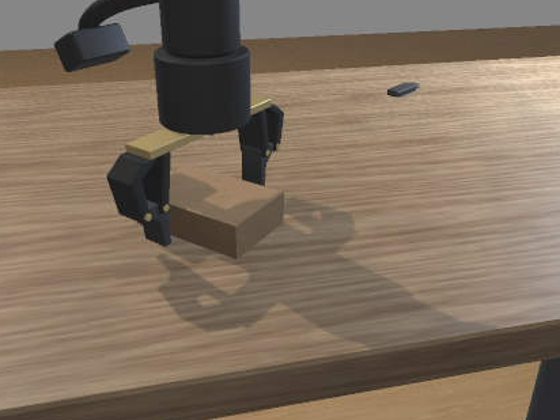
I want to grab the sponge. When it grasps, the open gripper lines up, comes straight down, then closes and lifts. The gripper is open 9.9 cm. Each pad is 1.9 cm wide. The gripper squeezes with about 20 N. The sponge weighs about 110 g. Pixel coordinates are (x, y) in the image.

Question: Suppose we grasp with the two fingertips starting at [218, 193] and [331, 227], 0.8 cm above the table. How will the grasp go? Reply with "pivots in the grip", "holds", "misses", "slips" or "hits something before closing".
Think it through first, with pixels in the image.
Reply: Way in: a finger hits the sponge at [204, 176].
Answer: hits something before closing
